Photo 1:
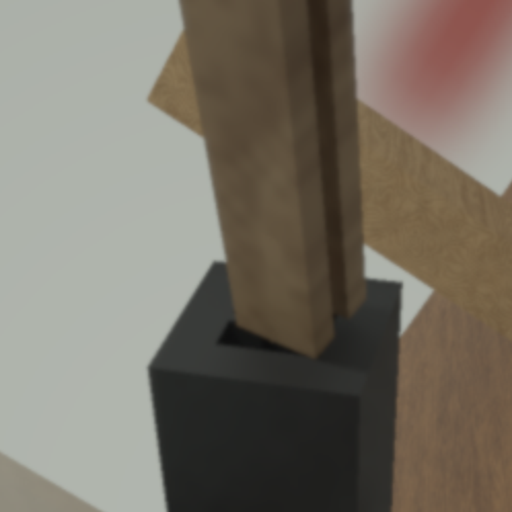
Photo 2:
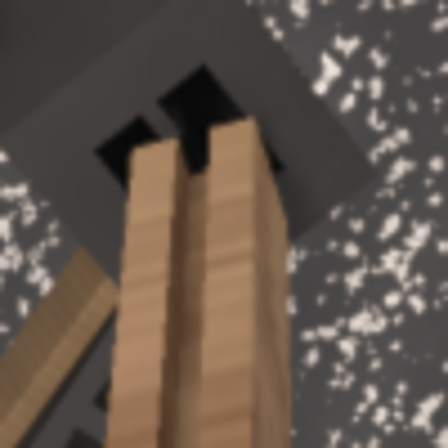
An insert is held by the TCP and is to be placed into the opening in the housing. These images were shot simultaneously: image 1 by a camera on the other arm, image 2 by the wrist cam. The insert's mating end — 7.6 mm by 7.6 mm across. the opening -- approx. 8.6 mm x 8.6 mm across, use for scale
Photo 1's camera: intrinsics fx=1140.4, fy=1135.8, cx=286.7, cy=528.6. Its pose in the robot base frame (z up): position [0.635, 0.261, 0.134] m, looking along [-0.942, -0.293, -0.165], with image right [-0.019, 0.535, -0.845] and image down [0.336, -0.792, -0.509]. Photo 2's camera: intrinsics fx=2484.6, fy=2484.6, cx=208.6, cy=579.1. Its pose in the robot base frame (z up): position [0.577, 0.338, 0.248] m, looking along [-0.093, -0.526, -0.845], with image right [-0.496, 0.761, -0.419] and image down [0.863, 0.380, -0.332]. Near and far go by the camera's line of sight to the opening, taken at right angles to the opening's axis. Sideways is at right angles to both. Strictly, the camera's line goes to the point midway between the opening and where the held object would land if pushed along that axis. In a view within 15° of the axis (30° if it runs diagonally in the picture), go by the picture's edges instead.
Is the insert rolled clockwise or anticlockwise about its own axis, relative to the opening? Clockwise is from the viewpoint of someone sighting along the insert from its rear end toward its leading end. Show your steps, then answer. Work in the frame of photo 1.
Across its leading end, its midline runs from [263, 295] to [341, 328]
Matched to the opening, that would run from [257, 306] to [347, 317]
So it's rolled about 20° clockwise
Final answer: clockwise
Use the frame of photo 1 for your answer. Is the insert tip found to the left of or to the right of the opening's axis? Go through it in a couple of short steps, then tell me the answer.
Leading end at [302, 311], opening at [280, 322]
Gap along the axis ≈ 1.3 mm
Pushed straight in, it lands at [302, 325]
Its miss has a component of 21.5 px to the right
Scale that way ≈ 12.16 px/mm
Offset = 21.5 / 12.16 = 1.8 mm
Final answer: right
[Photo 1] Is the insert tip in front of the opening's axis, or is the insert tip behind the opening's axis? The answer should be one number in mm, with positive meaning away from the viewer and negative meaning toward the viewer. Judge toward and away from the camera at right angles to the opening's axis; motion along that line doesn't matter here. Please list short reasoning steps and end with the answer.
Photo 1: leading end at [302, 311], opening at [280, 322]
Photo 2: leading end at [211, 188], opening at [190, 159]
Let g be the gap along the axis, d the offset away from photo 1's camera, and s the offset to the right in photo 1
s ≈ 1.8 mm
In photo 1 it looks 0.8 mm out along the axis: 0.85 g + 0.53 d - 0.01 s = 0.8
In photo 2 it looks 0.3 mm across the axis (right is positive): 0.9 d + 0.43 s = 0.3
Solving: g = 1.3 mm, d = -0.5 mm
Final answer: -0.5
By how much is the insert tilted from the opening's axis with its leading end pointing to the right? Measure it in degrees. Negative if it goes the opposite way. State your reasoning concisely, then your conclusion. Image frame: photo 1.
Leading end at [302, 311]
20 mm back along its center line: [278, 98]
If it were straight, that would be at [296, 63]
The difference has a component of 19.9 px to the left
At about 14.67 px/mm, that's 19.9 / 14.67 = 1.4 mm
Its rear end leans asin(1.4 / 20) = 4° that way, so its leading end points to the right
Final answer: 4
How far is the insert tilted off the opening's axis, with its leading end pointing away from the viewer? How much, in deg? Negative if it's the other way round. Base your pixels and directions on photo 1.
13
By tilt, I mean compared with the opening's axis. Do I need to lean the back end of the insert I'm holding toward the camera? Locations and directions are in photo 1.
No.
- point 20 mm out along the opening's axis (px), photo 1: [272, 80]
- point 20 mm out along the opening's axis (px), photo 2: [252, 274]
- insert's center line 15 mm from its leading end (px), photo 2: [206, 310]
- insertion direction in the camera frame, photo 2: [-0.18, -0.46, 0.87]
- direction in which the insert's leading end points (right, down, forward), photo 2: [0.02, -0.59, 0.81]
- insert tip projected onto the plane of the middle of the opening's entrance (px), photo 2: [207, 181]
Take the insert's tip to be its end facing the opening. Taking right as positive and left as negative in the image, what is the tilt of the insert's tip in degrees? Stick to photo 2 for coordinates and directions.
14°
